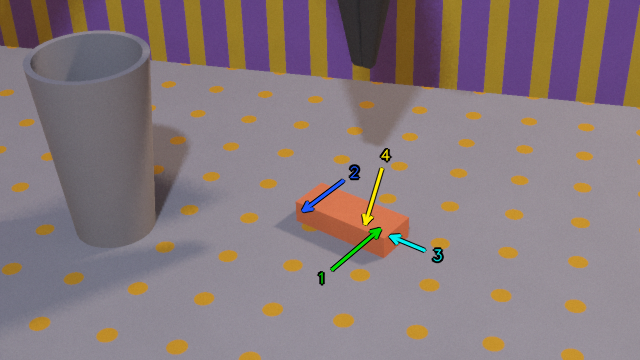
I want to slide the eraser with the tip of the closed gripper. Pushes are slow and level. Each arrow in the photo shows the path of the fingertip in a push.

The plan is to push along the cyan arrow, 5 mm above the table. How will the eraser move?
It slides along with almost no turn.
